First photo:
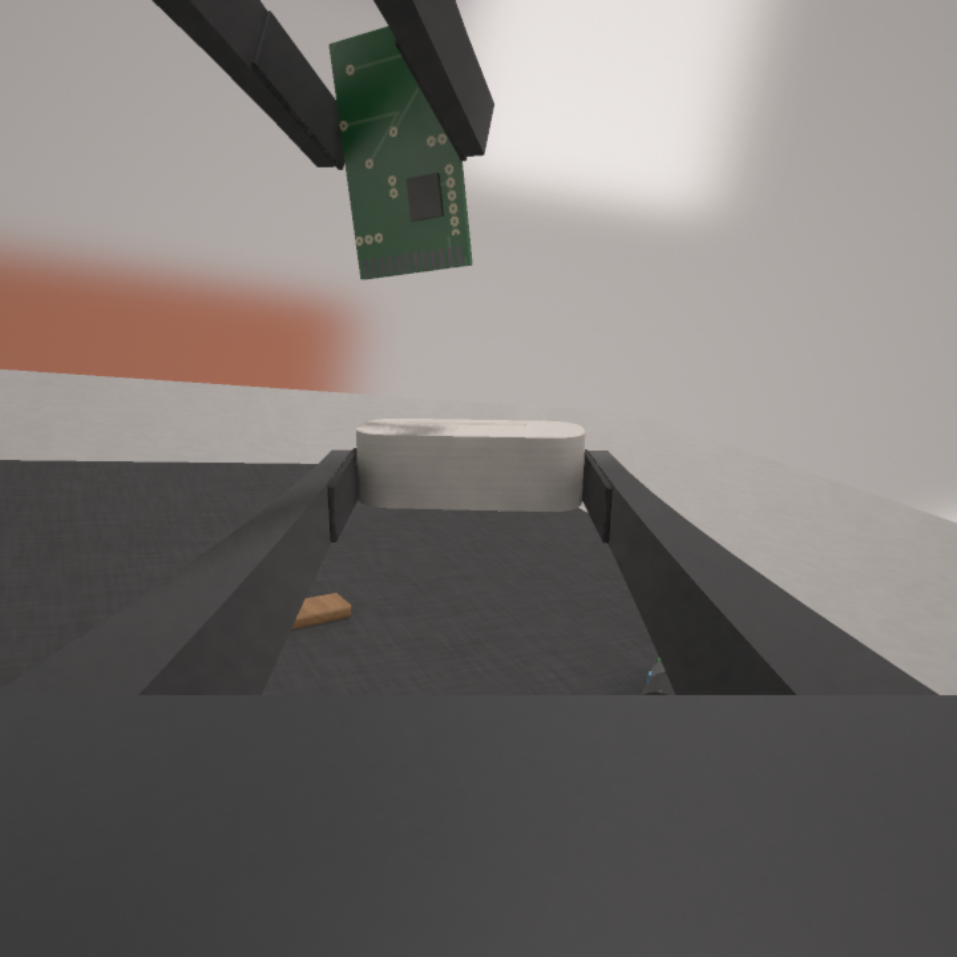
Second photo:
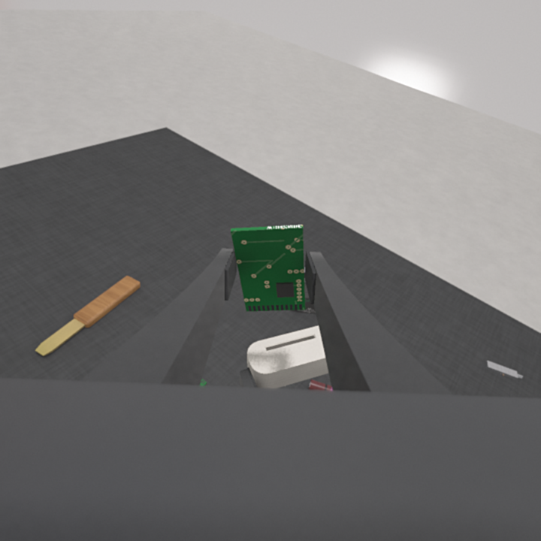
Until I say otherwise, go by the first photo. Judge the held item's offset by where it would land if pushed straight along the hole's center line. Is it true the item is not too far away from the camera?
Yes
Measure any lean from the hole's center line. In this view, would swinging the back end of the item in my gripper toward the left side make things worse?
Yes
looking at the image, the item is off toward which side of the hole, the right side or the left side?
the left side
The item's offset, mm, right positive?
-11 mm
